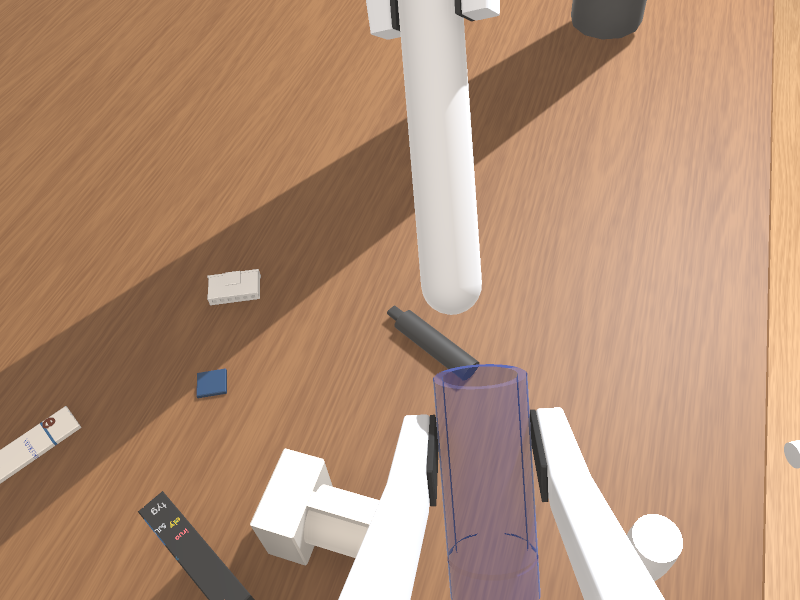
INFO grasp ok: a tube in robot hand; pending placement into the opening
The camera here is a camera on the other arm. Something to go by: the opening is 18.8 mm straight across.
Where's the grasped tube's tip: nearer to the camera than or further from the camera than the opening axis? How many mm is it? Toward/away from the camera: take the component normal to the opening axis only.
14.2 mm further
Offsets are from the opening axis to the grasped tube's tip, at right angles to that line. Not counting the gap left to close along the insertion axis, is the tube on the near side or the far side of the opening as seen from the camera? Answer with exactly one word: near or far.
far
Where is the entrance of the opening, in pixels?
(479, 375)
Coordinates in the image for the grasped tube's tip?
(453, 313)
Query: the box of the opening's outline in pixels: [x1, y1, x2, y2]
[442, 366, 517, 386]
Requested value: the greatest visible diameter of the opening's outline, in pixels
76
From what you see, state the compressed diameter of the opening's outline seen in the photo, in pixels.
20
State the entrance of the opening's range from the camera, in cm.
17.4 cm
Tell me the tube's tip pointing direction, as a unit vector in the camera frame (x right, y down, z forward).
[0.09, 0.99, 0.14]
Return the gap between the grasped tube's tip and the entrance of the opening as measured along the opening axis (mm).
13.7
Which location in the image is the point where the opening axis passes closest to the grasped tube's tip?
(475, 321)
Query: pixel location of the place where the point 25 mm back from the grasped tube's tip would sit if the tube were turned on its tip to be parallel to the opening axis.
(446, 219)
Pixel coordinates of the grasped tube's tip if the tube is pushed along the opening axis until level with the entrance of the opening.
(457, 363)
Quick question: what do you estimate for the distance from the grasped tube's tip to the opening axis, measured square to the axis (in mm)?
15.3
